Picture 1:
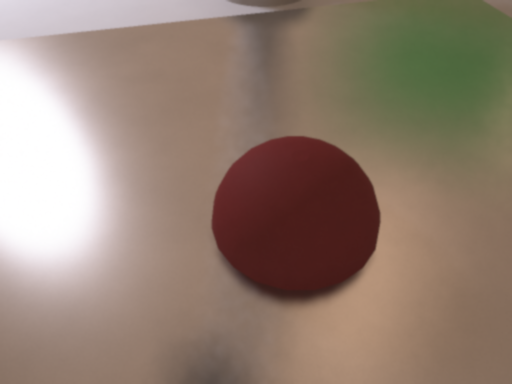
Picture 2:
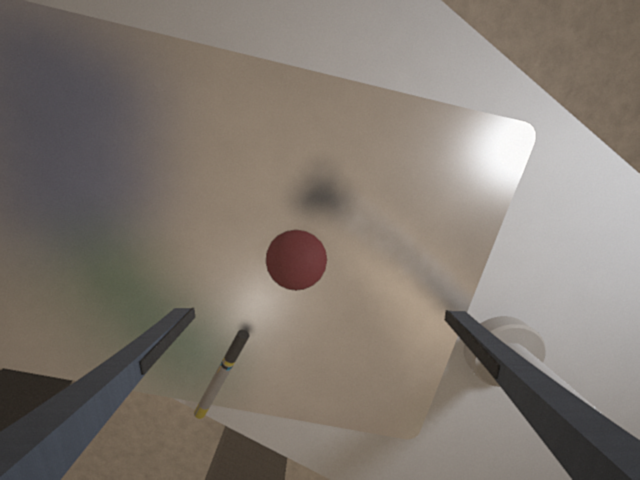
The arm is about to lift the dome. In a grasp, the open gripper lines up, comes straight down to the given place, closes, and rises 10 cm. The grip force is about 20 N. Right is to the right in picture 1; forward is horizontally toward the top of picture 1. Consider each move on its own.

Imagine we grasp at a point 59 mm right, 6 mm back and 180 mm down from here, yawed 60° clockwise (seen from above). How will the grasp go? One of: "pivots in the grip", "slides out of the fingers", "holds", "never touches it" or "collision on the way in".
slides out of the fingers

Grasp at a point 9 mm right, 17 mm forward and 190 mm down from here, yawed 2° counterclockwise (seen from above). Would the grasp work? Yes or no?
No

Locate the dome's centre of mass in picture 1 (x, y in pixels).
(296, 197)

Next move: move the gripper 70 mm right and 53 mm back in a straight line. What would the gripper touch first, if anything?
Nothing
